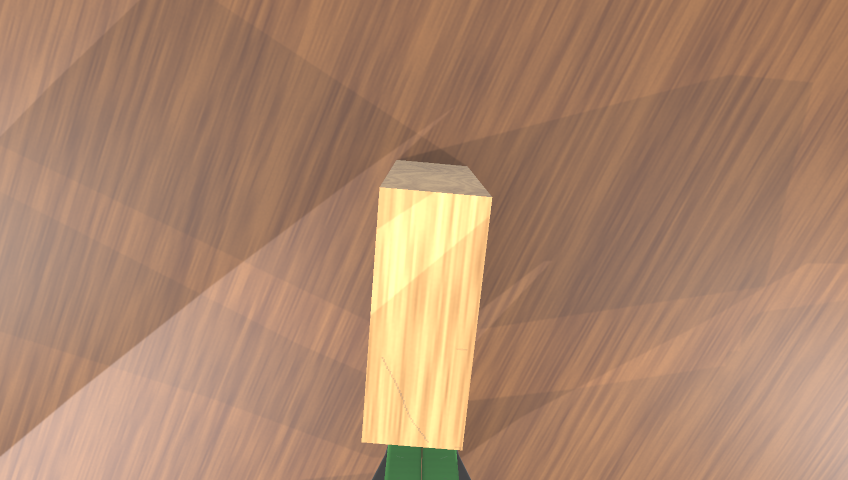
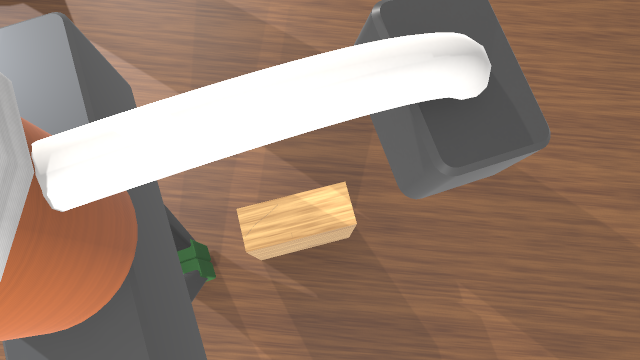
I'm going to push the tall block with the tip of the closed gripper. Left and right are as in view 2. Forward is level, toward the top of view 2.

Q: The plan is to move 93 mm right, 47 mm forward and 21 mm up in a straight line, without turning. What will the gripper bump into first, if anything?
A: The tall block
